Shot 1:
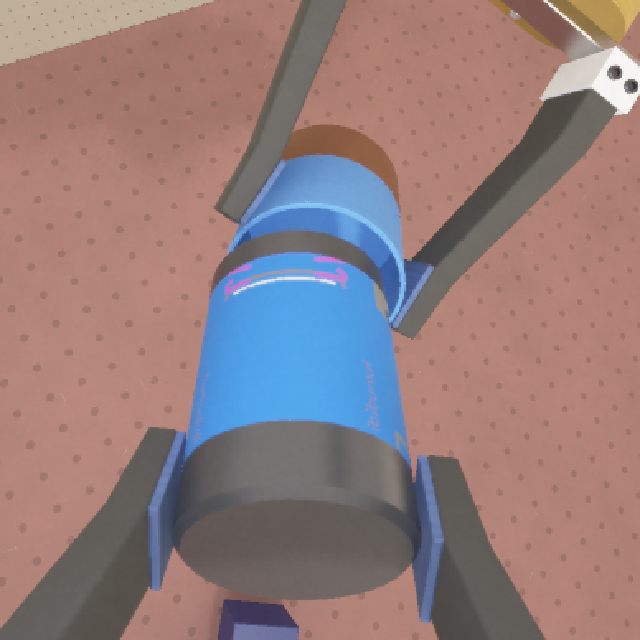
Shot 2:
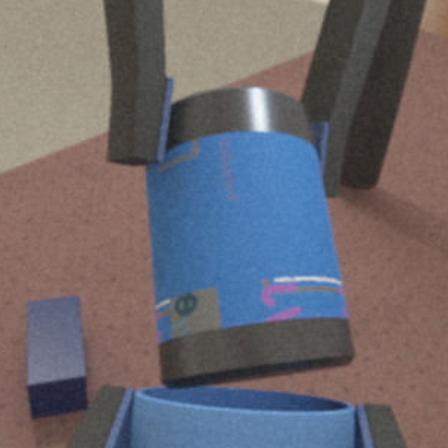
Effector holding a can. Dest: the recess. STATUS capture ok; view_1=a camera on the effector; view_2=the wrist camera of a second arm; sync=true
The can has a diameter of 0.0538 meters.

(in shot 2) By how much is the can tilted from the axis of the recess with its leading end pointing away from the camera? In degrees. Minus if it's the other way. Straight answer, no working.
-5

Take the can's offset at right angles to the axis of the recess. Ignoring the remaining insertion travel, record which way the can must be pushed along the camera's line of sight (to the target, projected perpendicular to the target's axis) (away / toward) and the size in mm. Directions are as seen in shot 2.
Toward, 2 mm

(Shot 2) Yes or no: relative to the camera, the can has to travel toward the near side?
Yes

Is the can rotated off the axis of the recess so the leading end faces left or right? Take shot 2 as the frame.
right

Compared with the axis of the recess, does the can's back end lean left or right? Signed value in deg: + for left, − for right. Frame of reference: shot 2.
+11

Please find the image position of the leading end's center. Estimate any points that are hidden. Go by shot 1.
[297, 290]

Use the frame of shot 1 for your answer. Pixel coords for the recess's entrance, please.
[312, 283]

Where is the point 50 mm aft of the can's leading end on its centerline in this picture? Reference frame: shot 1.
[296, 437]

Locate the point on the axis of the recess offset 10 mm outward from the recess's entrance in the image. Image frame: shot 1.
[309, 302]

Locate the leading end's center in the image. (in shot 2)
[259, 377]

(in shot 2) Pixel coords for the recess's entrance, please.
[244, 397]

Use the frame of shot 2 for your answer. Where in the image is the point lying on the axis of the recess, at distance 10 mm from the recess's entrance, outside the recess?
[246, 358]

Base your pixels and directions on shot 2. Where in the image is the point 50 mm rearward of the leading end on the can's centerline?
[236, 207]

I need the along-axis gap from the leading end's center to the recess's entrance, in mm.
5 mm

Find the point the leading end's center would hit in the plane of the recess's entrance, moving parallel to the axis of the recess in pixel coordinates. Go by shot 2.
[258, 397]

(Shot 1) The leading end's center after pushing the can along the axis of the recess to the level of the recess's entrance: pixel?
[299, 281]
